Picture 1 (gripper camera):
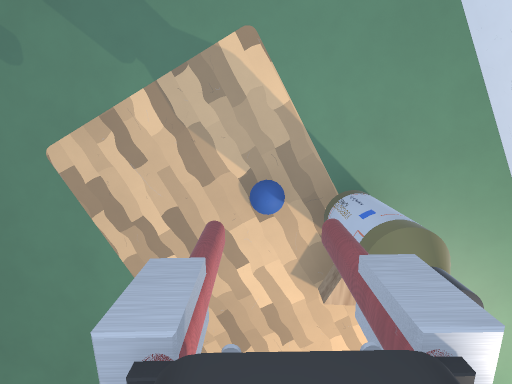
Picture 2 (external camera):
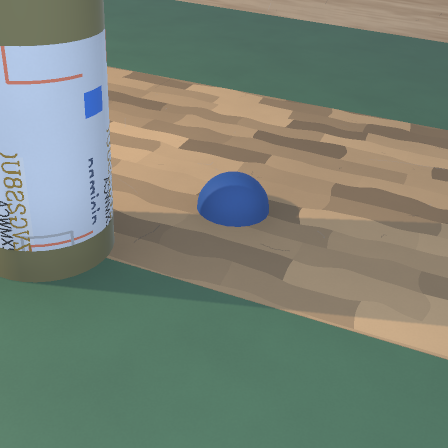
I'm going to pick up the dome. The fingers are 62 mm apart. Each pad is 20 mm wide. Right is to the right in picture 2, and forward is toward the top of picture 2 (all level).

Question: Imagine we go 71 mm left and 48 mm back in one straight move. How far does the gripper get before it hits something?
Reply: About 25 mm
